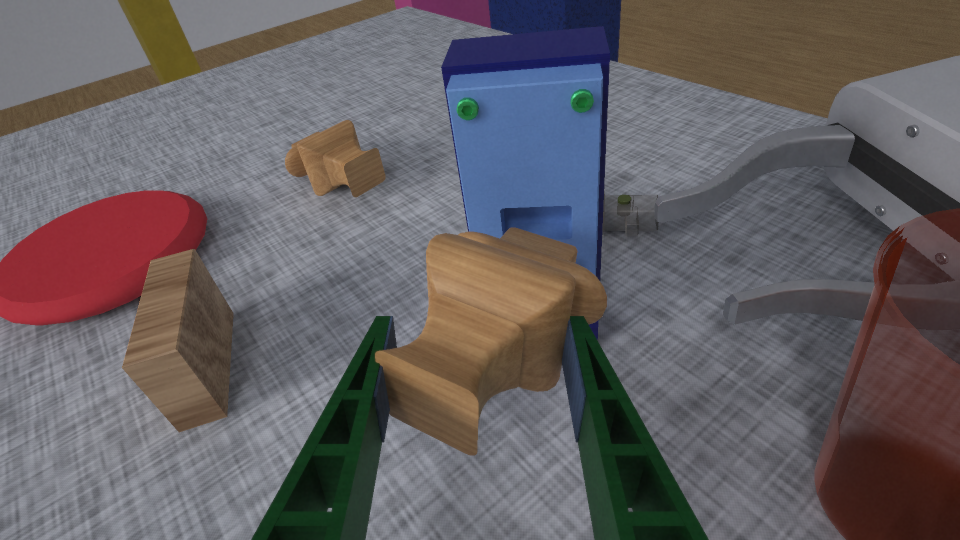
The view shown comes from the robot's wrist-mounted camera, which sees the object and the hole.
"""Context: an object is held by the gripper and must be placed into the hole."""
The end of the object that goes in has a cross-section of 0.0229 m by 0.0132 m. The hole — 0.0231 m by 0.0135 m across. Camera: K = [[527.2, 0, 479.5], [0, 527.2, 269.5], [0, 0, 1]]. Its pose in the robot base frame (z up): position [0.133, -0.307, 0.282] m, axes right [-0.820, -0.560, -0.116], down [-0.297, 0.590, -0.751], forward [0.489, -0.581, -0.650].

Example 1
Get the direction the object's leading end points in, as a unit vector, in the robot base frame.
[0.11, -0.99, -0.09]

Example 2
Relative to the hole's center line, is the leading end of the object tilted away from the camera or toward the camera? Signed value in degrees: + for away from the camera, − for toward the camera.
+4

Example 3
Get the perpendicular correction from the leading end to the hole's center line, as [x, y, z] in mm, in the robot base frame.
[1.5, 0.8, 2.3]

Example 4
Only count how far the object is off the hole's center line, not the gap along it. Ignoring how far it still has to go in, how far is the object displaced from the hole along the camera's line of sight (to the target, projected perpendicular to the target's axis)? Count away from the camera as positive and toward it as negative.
+2 mm

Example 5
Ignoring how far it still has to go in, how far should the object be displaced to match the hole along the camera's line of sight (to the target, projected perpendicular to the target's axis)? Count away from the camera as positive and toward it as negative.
-2 mm

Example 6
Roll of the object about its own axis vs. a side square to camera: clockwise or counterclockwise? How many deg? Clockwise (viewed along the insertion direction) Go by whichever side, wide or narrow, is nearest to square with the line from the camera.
counterclockwise, 24 degrees

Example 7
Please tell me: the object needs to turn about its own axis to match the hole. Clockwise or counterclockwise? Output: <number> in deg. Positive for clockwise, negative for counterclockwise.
-7

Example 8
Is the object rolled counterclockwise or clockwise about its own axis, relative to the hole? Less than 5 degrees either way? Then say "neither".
clockwise

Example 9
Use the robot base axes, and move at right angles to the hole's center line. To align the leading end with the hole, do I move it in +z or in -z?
+z

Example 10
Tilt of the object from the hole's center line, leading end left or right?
right

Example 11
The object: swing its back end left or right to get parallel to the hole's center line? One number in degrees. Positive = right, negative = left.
+23

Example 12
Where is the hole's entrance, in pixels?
[536, 224]

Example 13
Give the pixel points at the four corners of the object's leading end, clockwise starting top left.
[511, 226], [577, 246], [572, 279], [509, 258]

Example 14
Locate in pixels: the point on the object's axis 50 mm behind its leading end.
[461, 358]

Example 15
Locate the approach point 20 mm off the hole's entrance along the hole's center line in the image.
[535, 263]

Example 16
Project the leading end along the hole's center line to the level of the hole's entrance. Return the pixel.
[542, 229]

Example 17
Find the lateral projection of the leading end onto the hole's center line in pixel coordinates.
[535, 247]
